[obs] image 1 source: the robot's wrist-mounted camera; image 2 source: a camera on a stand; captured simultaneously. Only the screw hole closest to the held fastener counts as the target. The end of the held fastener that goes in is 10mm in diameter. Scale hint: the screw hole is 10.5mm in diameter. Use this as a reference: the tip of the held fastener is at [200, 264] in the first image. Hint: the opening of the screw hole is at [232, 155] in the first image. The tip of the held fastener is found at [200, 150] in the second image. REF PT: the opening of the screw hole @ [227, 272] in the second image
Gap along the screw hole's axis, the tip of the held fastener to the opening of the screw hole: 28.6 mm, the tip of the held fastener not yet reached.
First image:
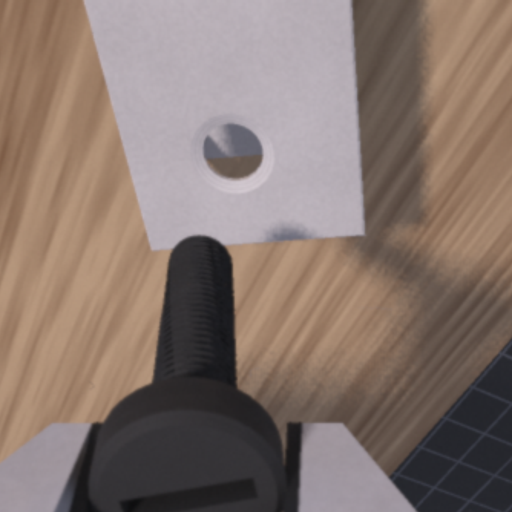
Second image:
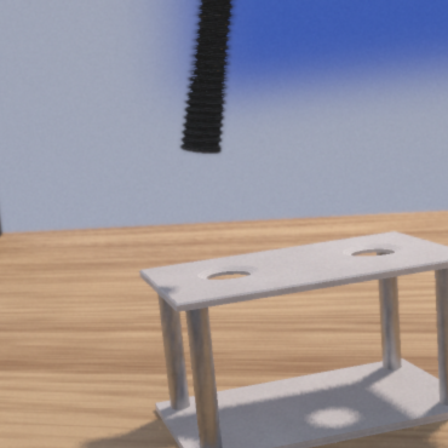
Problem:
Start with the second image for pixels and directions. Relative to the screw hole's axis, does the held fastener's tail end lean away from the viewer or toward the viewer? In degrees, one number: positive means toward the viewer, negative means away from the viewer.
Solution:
4

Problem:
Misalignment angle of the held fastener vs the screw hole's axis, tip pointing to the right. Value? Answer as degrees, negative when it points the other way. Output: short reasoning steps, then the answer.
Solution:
Tip at [200, 150]
30 mm back along its center line: [215, 13]
If it were straight, that would be at [187, 14]
The difference has a component of 28.1 px to the right
At about 4.54 px/mm, that's 28.1 / 4.54 = 6.2 mm
Its tail end leans asin(6.2 / 30) = 12° that way, so its tip points to the left
=> -12

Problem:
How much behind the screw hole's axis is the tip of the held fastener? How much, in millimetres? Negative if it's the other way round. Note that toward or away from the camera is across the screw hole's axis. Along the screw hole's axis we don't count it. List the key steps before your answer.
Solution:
The second image: tip at [200, 150], screw hole at [227, 272]
The first image: tip at [200, 264], screw hole at [232, 155]
Let g be the gap along the axis, d the offset away from the second image's camera, and s the offset to the right in the second image
s ≈ -3.6 mm
In the second image it looks 28.5 mm out along the axis: 0.98 g + 0.21 d = 28.5
In the first image it looks -2.1 mm across the axis (right is positive): -1.0 d - 0.05 s = -2.1
Solving: g = 28.6 mm, d = 2.3 mm
=> 2.3
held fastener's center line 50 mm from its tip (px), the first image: [191, 451]
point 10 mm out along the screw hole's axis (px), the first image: [228, 184]
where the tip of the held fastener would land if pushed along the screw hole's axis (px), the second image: [212, 271]
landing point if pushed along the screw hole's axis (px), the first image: [217, 172]

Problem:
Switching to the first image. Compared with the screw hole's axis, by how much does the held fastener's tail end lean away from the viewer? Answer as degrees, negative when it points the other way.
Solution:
-12
